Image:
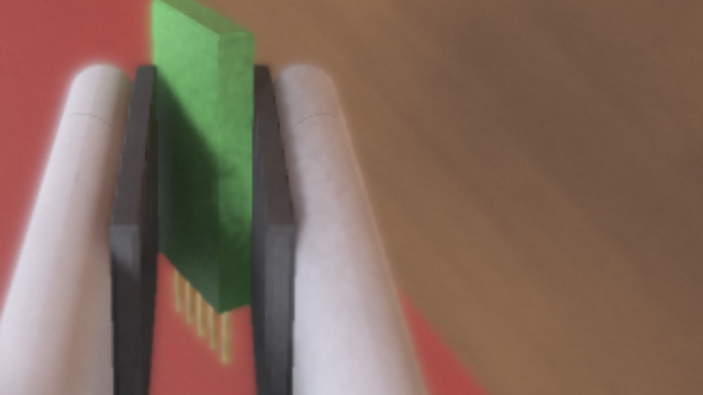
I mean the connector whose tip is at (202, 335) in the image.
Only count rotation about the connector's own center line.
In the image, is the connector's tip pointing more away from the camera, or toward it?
away
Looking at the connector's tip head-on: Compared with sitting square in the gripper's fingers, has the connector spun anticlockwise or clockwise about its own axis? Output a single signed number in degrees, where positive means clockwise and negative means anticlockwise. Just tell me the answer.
27
